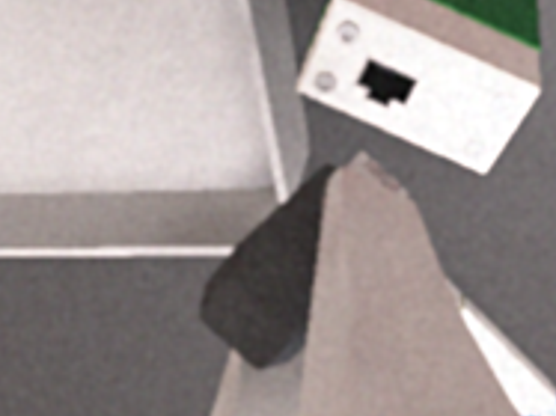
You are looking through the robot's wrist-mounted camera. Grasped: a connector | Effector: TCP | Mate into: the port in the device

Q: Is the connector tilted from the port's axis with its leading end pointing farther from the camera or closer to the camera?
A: farther

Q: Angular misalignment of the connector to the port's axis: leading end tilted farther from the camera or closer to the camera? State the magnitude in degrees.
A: 5.5° farther

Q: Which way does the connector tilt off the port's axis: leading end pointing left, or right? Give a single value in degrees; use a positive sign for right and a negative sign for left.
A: 16.7

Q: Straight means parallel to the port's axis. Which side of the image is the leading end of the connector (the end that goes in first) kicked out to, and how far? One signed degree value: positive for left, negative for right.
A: -16.7°

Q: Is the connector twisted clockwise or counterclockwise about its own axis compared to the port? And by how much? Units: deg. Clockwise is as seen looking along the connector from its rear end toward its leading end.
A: 11.1° clockwise

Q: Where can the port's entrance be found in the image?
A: (387, 81)

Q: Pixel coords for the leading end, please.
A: (376, 182)

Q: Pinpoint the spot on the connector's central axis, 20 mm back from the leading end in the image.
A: (331, 231)

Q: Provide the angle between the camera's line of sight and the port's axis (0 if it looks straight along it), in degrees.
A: 28.6

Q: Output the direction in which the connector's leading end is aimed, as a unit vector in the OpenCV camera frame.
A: [0.43, -0.50, 0.75]

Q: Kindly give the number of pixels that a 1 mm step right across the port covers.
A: 4.6

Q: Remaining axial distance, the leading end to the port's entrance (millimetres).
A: 37.1 mm

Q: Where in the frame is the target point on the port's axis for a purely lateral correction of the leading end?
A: (365, 178)

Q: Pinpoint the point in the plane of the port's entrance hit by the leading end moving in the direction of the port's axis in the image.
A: (396, 85)

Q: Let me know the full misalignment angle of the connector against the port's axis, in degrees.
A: 17.5
